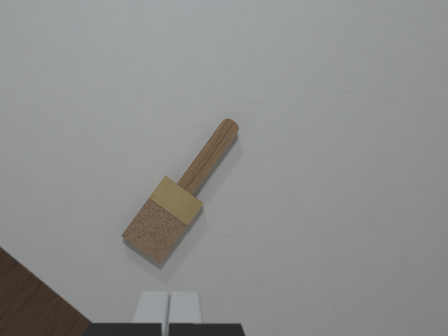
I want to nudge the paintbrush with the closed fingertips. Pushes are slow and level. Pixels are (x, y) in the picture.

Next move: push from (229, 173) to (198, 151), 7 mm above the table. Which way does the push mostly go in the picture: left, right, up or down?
left

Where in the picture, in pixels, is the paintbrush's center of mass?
(179, 195)

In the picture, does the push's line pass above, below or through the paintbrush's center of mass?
Above it

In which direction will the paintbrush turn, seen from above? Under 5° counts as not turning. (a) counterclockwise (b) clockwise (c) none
a
